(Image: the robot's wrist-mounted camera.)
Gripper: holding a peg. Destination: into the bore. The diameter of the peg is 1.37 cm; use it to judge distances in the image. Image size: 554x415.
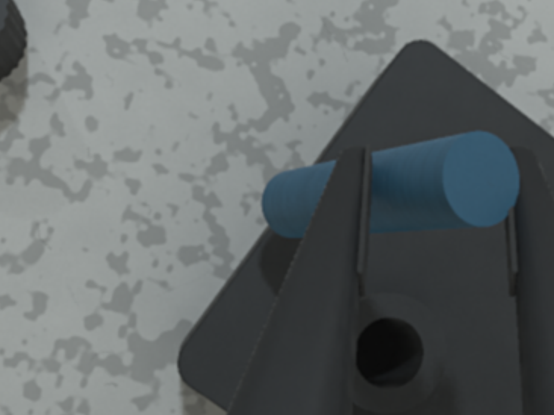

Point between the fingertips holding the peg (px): [437, 157]
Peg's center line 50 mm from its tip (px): [431, 185]

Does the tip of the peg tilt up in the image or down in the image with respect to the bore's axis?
Up

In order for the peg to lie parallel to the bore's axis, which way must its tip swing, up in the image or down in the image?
Down
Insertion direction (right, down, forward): [-0.27, 0.11, 0.96]
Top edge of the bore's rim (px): [389, 317]
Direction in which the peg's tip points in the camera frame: [-0.56, 0.06, 0.82]

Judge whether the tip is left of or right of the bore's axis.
Left

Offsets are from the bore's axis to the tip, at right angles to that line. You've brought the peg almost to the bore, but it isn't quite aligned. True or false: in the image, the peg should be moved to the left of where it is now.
False
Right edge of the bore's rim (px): [423, 352]

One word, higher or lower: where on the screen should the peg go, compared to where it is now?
lower

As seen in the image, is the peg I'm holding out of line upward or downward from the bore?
upward
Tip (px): [293, 204]
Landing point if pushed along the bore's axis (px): [287, 209]
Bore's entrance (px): [389, 352]

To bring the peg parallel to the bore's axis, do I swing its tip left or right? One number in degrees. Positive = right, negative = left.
18.7

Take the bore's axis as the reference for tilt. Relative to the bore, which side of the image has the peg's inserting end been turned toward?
Left
